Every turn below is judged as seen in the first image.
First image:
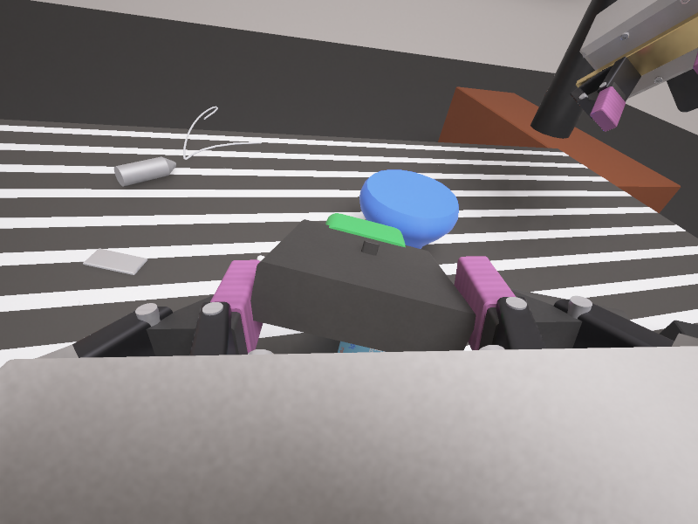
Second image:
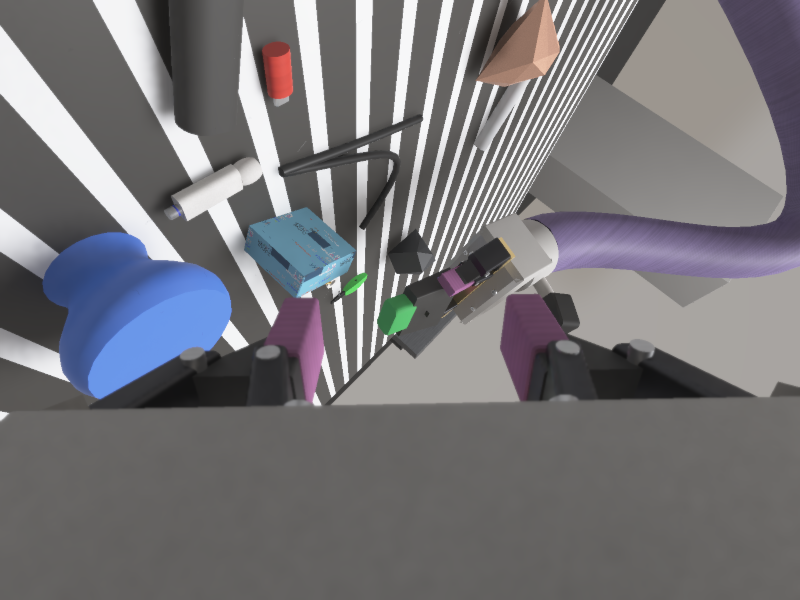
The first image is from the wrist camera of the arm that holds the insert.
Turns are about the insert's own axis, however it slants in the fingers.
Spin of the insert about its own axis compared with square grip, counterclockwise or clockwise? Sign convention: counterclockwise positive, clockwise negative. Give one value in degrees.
-15
